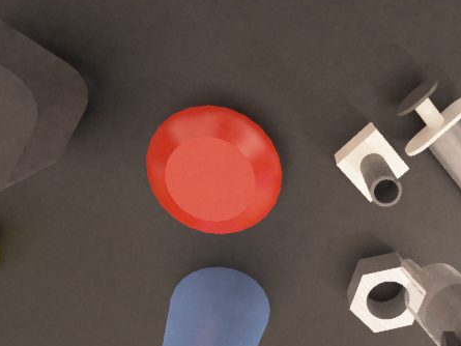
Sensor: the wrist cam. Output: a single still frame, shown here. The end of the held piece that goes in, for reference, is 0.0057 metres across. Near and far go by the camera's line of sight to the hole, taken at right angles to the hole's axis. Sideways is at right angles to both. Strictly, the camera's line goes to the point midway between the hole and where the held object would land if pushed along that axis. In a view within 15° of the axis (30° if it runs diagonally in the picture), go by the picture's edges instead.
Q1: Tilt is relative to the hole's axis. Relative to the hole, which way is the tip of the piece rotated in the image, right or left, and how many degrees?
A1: Left, 11 degrees
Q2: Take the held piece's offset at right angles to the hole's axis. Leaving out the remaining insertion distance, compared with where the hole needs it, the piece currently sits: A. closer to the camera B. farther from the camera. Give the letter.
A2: B
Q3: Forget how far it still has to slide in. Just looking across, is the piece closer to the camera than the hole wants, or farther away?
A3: farther away
